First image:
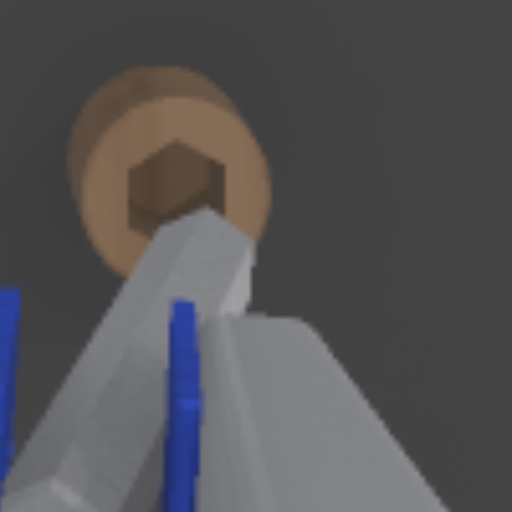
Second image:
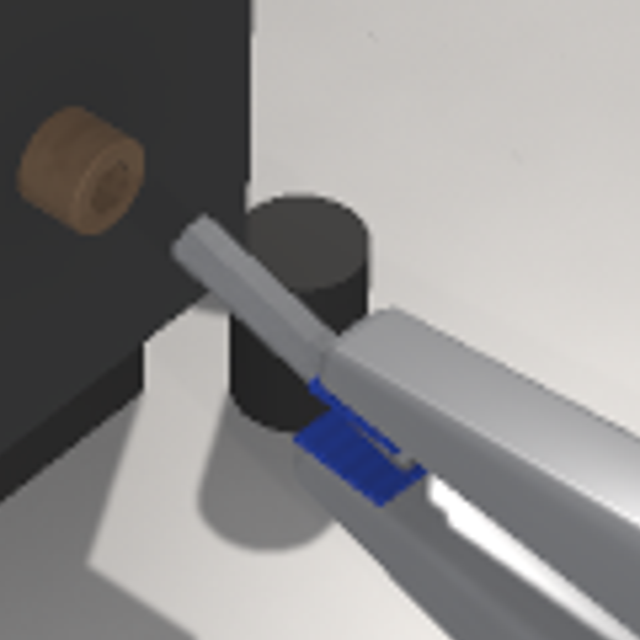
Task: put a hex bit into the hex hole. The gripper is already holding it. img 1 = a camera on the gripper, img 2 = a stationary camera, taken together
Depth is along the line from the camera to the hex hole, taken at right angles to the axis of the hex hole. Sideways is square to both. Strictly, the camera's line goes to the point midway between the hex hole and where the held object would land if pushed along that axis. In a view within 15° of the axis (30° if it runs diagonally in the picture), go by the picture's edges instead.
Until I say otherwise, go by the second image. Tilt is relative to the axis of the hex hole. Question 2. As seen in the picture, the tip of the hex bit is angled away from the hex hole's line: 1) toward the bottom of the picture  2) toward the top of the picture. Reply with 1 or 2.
2
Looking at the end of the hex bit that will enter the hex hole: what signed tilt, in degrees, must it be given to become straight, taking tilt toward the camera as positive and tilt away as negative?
-17°
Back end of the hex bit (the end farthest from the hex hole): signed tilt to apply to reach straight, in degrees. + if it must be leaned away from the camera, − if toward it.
-17°
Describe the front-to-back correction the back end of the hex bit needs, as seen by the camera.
Leaning toward the camera
